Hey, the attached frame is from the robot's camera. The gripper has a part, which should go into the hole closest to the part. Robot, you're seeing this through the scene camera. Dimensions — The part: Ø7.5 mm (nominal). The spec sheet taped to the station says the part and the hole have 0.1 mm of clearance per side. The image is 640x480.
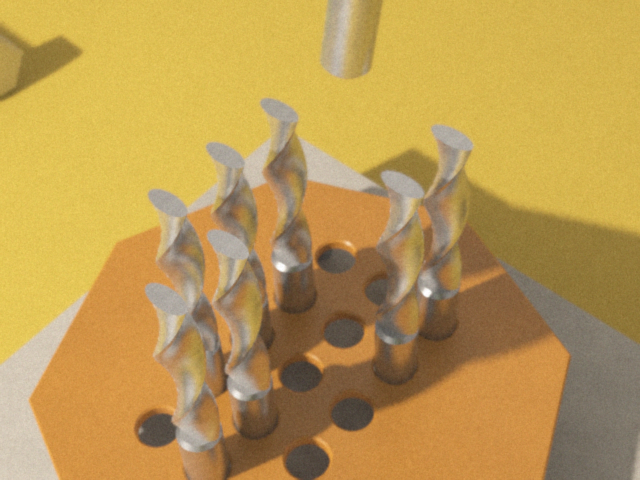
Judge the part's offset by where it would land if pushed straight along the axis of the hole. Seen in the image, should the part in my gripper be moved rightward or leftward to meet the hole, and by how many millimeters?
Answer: Leftward, 1.2 mm

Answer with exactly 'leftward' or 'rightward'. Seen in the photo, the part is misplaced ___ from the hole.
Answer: rightward

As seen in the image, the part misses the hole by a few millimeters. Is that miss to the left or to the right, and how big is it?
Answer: To the right, 1.2 mm

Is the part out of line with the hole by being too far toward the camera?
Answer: No

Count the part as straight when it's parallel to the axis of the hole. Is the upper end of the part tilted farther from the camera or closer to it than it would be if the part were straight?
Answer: farther

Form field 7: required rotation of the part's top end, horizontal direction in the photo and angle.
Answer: Left, 8.1°

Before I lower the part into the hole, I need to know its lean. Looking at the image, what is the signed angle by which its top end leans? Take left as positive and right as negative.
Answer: -8.1°

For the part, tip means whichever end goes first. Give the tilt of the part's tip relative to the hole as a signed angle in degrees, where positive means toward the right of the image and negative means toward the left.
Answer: -8.1°
